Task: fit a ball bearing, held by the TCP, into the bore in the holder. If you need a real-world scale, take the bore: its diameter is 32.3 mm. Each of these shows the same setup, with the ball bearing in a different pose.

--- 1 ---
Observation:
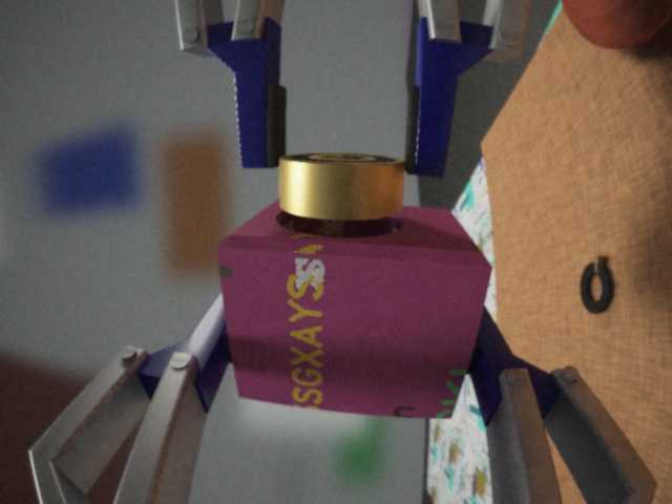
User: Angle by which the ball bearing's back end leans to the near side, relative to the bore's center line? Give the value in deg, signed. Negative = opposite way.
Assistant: 0.0
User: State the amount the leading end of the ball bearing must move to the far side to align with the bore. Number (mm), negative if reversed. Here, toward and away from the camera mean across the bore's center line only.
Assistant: 0.0
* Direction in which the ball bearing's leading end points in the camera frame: [-0.03, 0.93, 0.38]

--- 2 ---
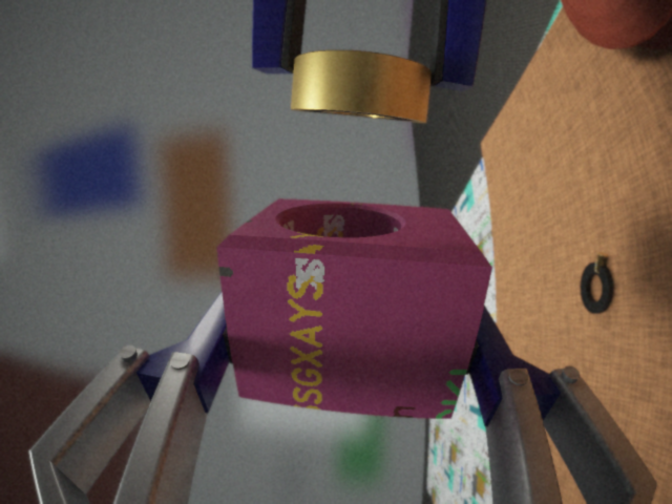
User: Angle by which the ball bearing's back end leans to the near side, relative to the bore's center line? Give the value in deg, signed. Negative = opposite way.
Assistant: 0.3
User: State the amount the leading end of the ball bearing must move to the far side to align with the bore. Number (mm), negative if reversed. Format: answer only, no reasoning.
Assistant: 4.7
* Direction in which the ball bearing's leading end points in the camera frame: [-0.08, 0.92, 0.38]

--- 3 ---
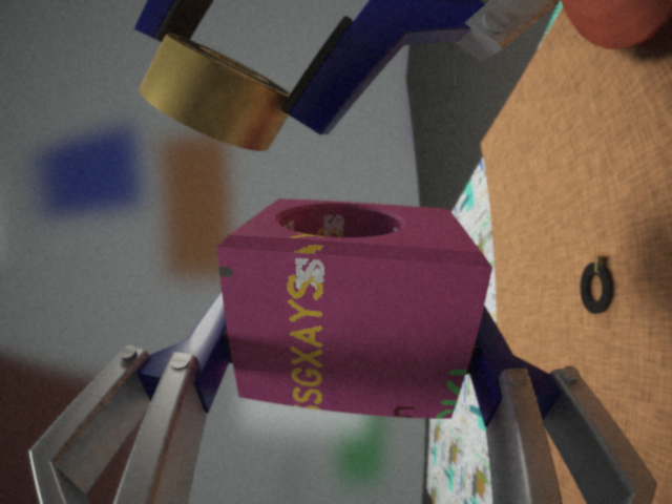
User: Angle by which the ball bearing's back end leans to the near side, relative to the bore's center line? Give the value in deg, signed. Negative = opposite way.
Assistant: 10.2
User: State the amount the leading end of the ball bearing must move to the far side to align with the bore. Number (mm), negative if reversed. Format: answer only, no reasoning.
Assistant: 10.6
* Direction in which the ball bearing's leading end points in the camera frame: [-0.55, 0.74, 0.37]

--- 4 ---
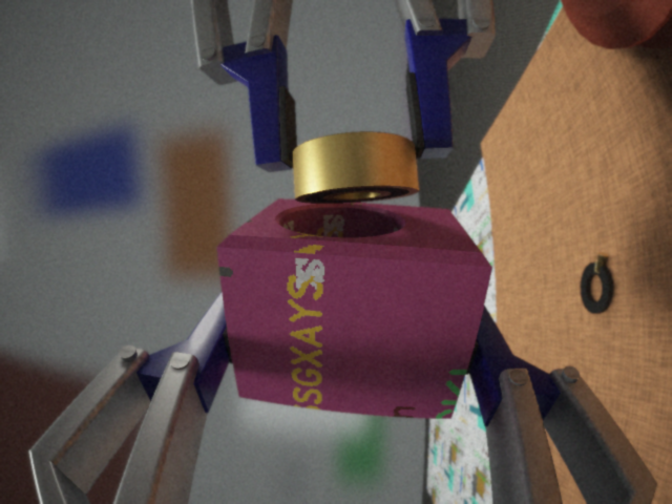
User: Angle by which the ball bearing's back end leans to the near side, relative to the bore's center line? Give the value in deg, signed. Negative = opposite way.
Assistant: -18.8
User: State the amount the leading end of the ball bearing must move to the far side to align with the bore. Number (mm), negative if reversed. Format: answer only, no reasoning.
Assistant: 0.5
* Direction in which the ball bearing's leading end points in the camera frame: [0.07, 1.00, 0.06]
